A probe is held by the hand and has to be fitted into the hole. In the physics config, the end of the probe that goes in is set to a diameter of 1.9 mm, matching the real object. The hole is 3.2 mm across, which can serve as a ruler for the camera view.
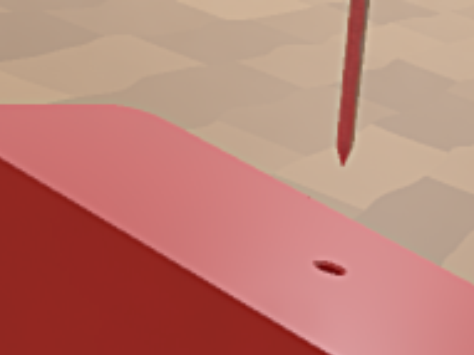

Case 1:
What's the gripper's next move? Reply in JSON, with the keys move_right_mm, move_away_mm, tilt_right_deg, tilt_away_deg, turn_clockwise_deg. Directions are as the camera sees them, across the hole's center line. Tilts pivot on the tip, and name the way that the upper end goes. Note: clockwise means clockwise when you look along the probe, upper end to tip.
{"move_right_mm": 1.8, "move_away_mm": -2.0, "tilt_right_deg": 8, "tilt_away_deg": 32, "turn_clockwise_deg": 0}

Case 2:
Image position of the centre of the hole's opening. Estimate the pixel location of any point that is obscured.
(329, 267)

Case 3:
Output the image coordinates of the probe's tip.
(342, 165)

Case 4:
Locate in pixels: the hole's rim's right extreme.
(343, 272)

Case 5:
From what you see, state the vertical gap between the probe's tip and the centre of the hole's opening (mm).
9.8 mm

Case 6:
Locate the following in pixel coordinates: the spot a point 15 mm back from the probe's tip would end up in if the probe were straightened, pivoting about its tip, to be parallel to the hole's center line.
(388, 8)

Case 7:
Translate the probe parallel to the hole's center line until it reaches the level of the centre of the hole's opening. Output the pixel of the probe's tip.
(315, 257)
